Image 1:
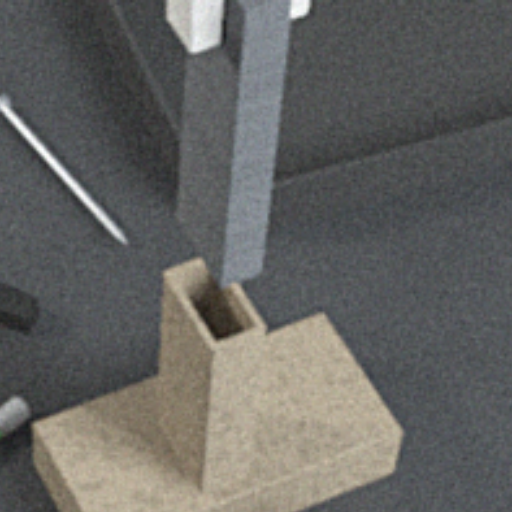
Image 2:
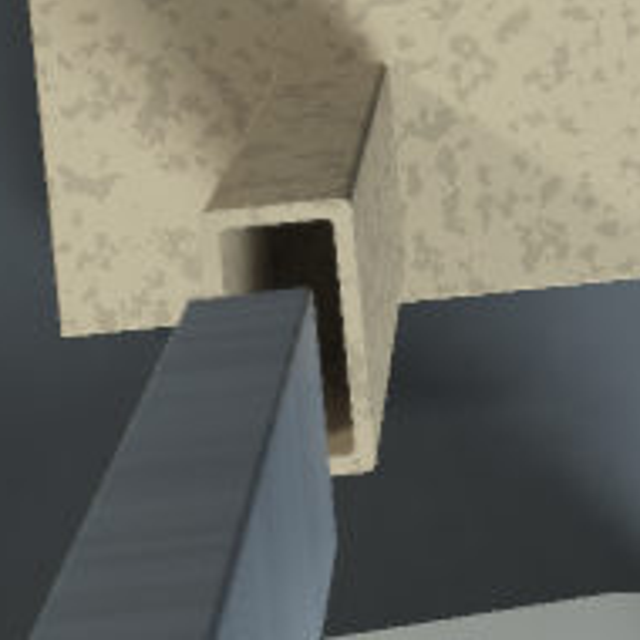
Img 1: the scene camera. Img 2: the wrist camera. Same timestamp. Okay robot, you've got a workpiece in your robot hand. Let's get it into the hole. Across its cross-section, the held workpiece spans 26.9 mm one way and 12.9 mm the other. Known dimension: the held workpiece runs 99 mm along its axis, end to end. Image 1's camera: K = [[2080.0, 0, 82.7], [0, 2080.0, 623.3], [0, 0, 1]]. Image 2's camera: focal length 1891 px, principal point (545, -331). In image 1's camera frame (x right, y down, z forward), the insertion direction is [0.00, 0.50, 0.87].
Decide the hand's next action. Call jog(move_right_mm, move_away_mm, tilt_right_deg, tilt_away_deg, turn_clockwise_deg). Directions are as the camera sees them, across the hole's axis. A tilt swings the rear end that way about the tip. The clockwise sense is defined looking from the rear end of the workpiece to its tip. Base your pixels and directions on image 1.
jog(0.0, -0.1, 0, 0, 0)
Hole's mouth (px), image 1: (214, 300)
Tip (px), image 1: (218, 246)
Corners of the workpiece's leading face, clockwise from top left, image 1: (175, 219), (217, 204), (262, 272), (220, 288)
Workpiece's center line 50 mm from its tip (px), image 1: (230, 115)
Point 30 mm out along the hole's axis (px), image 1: (220, 230)
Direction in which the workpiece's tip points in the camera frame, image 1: [0.00, 0.51, 0.86]
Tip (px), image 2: (261, 425)
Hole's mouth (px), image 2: (286, 342)
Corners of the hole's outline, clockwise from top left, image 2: (217, 229), (333, 217), (356, 454), (240, 466)
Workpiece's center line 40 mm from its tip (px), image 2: (201, 626)
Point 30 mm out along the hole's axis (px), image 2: (252, 453)
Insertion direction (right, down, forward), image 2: [-0.03, -0.01, 1.00]
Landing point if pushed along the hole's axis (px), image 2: (287, 341)
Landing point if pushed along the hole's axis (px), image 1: (214, 300)
